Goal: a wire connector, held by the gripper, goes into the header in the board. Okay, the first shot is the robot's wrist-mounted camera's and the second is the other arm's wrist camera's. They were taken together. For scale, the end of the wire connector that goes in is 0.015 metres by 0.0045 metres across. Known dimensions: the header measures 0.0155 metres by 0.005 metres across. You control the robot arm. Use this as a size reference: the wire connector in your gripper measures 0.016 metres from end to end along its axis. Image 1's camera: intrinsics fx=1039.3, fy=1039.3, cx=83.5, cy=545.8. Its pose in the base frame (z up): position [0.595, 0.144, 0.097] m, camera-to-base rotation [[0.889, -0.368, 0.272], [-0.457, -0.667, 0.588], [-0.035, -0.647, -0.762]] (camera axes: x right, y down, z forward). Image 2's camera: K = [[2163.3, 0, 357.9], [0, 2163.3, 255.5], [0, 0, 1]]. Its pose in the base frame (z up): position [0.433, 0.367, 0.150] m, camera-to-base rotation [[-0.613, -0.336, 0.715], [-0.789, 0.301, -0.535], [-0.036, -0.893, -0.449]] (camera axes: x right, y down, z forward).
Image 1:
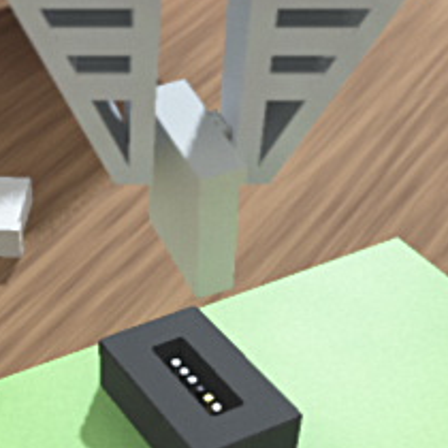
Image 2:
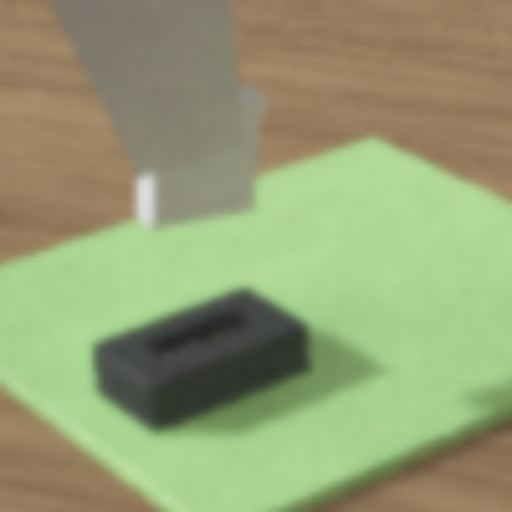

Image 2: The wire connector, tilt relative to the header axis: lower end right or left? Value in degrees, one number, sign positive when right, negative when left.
-6
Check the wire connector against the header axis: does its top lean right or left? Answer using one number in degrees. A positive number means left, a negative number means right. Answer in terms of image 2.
-6
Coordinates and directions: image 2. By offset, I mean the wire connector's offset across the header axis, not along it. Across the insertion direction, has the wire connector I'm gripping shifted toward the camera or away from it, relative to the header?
It has shifted toward the camera.
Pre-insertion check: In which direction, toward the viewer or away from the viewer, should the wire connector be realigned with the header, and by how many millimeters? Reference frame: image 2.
Away from the viewer, 2 mm
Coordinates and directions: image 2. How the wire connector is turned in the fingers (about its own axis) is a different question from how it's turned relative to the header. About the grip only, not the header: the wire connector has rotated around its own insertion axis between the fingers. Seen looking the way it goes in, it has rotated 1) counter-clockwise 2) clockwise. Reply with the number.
1
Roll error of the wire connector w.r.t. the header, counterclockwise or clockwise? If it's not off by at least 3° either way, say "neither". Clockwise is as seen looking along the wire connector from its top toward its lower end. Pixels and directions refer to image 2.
Clockwise
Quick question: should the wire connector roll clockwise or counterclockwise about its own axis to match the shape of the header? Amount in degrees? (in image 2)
Counterclockwise, 9°
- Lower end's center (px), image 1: (189, 254)
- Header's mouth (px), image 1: (196, 375)
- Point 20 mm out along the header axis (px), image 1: (205, 238)
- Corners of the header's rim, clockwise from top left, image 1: (149, 347), (182, 335), (246, 404), (212, 417)
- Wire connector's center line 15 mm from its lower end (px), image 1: (191, 136)
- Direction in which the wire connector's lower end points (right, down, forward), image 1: [0.07, 0.57, 0.82]
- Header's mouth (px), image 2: (200, 332)
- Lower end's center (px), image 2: (197, 214)
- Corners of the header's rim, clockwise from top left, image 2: (142, 344), (236, 308), (257, 321), (162, 358)
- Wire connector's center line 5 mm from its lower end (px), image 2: (198, 179)
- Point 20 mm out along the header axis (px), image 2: (189, 198)
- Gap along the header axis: 18 mm
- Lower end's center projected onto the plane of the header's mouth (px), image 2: (206, 338)
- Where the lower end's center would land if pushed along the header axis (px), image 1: (183, 379)
